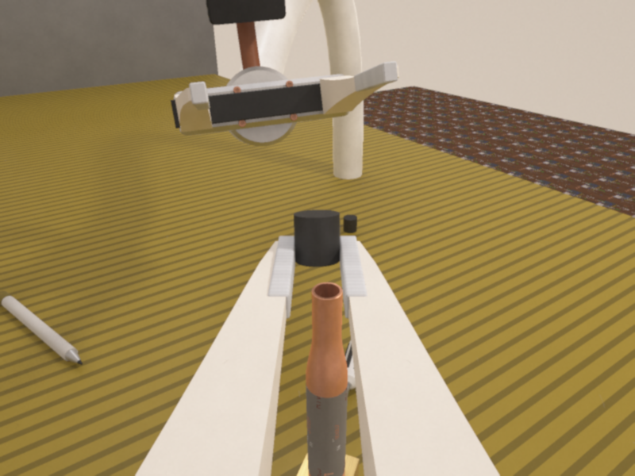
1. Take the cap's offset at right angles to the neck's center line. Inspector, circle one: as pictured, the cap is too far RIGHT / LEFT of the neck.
Left

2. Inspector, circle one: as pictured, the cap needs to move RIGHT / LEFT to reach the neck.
Right

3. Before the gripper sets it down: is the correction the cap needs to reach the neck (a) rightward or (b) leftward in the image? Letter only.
a

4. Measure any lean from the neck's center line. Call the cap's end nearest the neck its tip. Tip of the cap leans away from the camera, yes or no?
No

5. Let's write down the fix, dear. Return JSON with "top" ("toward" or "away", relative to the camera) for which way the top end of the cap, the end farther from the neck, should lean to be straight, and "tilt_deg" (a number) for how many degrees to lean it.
{"top": "toward", "tilt_deg": 15.3}

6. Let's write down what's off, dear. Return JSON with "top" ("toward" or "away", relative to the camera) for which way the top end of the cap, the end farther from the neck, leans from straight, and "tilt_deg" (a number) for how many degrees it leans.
{"top": "away", "tilt_deg": 15.3}

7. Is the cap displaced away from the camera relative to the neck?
Yes
